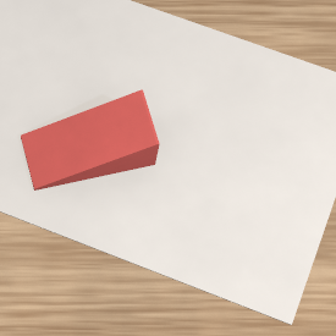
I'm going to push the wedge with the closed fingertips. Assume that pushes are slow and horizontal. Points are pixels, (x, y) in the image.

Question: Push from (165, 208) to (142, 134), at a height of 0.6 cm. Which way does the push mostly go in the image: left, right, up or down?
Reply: up

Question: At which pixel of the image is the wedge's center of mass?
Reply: (105, 140)

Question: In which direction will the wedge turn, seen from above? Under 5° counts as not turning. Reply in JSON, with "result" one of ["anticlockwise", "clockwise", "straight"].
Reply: {"result": "anticlockwise"}
